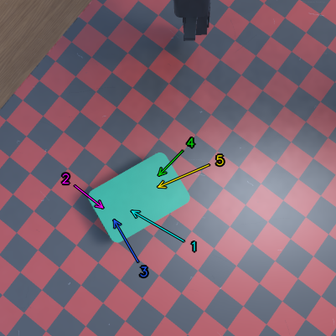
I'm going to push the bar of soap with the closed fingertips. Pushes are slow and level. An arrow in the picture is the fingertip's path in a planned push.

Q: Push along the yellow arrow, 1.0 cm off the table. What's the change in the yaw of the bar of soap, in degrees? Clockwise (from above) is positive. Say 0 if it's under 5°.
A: 0

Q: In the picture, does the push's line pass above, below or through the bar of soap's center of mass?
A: Through it

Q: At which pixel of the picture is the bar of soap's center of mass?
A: (137, 197)

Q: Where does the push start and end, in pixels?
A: From (209, 164) to (158, 187)
